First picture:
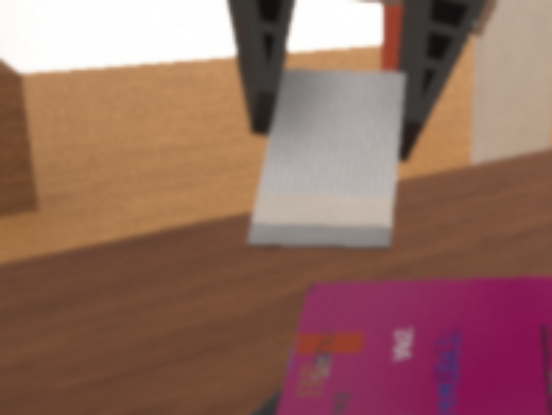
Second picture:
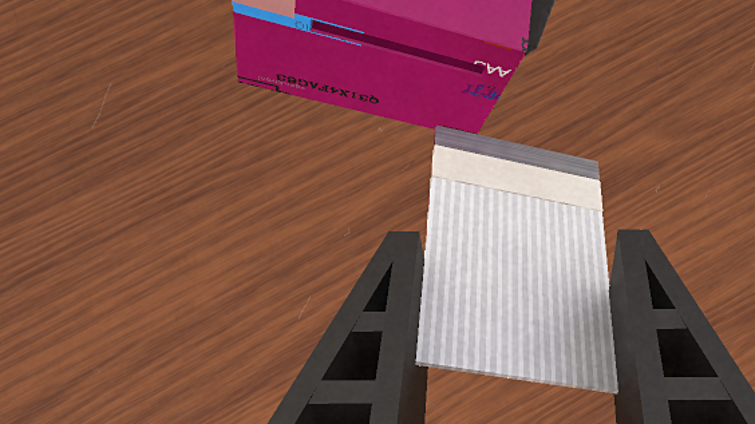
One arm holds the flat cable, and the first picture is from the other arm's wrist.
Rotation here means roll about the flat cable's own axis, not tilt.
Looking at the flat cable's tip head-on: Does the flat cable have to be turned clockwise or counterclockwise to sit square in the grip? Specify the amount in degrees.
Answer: clockwise, 16.5 degrees
